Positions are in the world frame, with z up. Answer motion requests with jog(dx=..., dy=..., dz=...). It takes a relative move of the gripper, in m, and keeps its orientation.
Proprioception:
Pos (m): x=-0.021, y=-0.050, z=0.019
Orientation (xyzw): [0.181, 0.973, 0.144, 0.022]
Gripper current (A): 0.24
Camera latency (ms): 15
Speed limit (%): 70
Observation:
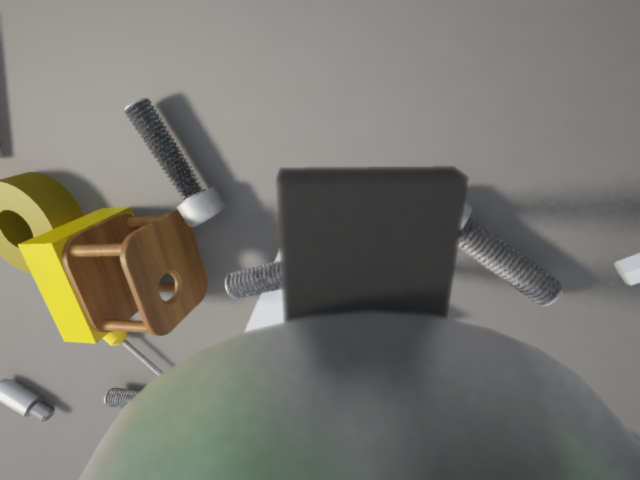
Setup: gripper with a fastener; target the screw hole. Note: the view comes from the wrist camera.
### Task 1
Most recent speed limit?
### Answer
70%

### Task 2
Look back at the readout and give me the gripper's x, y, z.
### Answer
x=-0.021, y=-0.050, z=0.019

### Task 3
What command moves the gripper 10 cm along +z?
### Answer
jog(dx=0.000, dy=0.000, dz=0.100)
